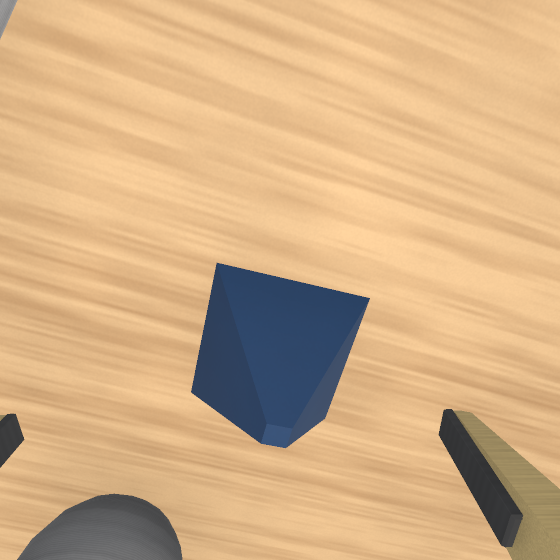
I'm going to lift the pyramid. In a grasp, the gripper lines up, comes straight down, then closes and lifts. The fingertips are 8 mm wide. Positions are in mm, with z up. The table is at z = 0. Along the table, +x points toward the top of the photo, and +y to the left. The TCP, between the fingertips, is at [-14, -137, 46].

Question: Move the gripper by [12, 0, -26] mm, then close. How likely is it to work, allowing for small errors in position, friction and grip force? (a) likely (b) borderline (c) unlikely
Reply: c
